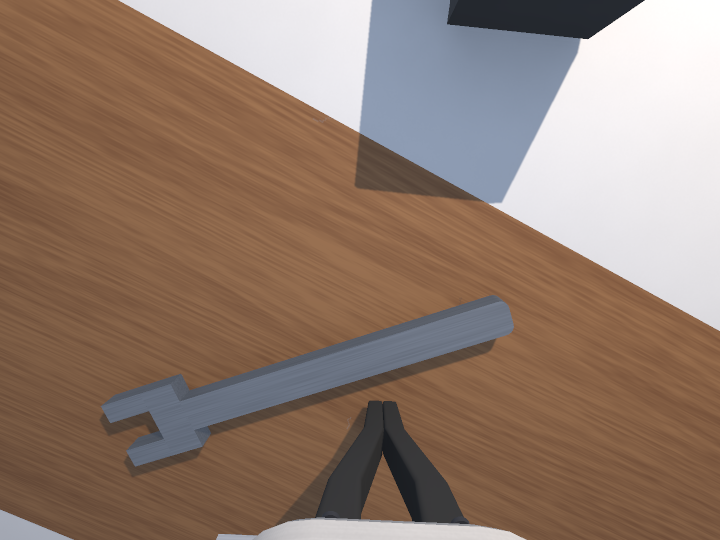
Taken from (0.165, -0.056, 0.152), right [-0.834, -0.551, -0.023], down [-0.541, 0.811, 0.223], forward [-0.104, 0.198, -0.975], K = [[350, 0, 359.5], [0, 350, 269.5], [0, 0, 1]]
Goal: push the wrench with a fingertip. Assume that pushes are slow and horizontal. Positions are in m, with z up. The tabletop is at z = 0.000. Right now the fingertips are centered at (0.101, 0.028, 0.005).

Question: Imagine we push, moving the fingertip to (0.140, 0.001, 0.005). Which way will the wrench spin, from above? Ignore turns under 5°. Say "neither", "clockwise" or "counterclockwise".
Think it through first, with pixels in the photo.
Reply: The push goes from (381, 414) to (343, 327).
In the photo, it goes mostly up.
The center of mass is at (287, 380).
The push's line passes right of the center of mass.
Pushing up, right of the center of mass, turns it counterclockwise.
Answer: counterclockwise

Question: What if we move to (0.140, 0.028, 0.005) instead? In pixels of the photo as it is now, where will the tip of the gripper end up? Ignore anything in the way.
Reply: (313, 373)
